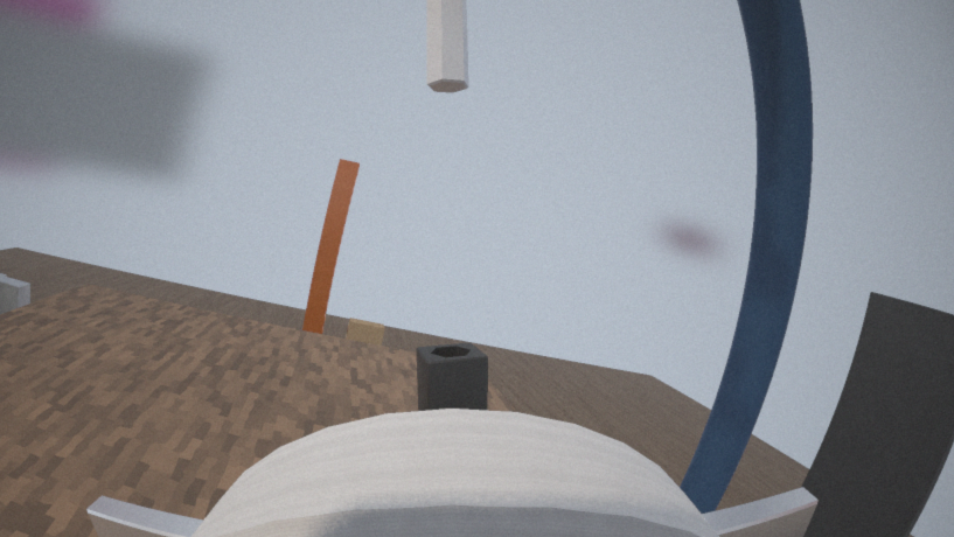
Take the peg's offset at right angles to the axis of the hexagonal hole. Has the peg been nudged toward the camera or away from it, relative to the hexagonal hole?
Toward it
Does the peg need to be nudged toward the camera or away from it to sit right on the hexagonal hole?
Away from it
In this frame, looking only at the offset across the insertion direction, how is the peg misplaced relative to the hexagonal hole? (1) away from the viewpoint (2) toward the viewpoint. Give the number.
2
